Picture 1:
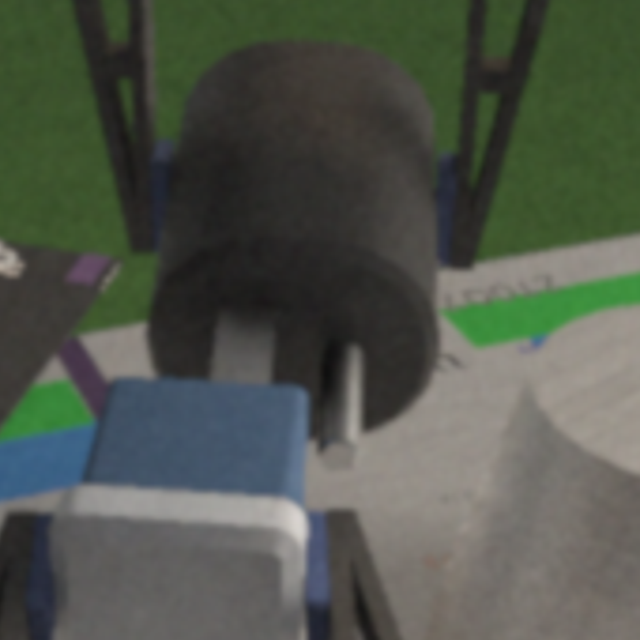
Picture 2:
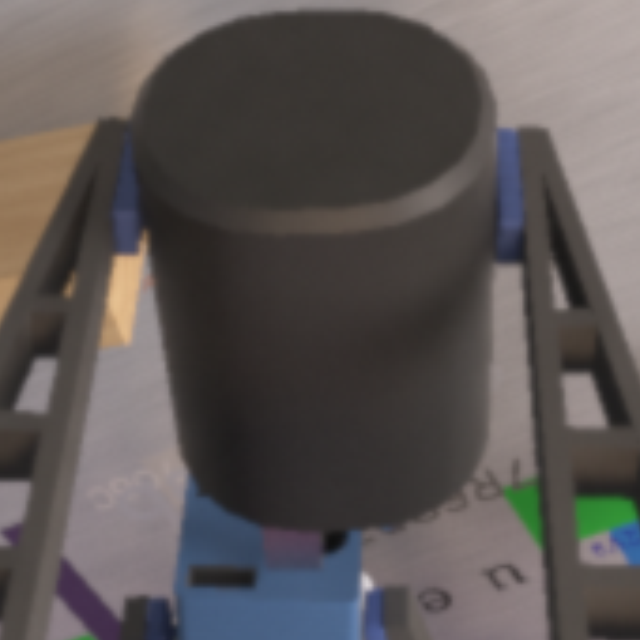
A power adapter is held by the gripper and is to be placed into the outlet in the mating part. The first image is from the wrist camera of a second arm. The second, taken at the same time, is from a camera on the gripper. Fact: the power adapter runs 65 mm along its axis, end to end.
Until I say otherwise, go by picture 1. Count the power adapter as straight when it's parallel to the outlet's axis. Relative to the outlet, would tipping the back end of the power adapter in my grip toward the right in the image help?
Yes
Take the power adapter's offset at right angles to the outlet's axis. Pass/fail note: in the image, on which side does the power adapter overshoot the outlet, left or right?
Right
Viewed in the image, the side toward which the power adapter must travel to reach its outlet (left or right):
Left
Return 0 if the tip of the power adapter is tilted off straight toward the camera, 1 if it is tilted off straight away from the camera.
1
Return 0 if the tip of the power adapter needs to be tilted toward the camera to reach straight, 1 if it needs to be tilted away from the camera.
0
